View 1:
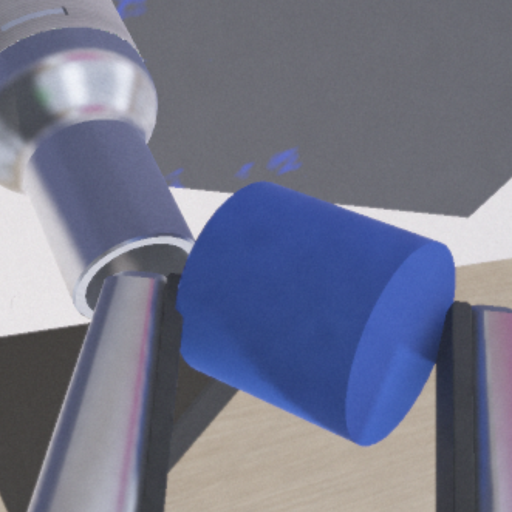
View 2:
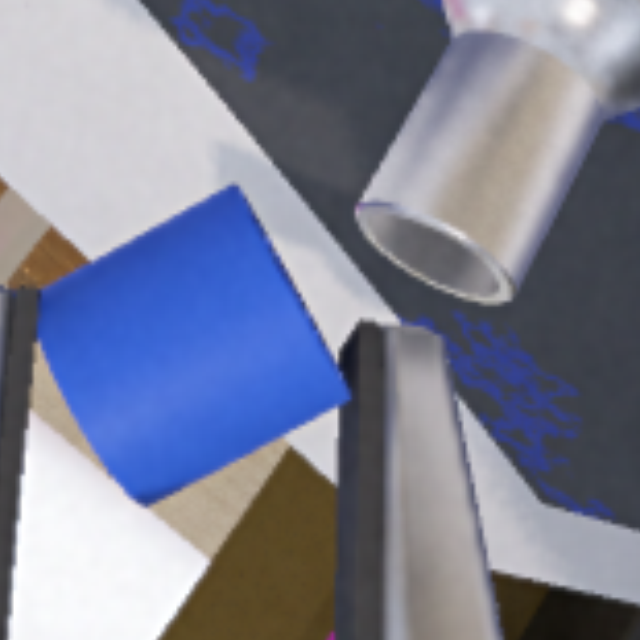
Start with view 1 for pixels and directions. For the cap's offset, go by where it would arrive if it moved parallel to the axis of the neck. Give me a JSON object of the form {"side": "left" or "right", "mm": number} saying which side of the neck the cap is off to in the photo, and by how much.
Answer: {"side": "right", "mm": 8.9}
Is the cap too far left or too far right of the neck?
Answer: right
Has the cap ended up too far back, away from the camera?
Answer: No
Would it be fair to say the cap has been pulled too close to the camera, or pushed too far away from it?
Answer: pulled
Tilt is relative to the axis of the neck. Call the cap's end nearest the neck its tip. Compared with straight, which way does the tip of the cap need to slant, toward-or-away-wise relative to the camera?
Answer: Toward the camera
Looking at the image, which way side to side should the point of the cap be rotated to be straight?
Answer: Right
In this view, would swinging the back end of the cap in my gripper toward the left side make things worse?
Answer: No
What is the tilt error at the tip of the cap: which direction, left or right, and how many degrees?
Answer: Left, 34°
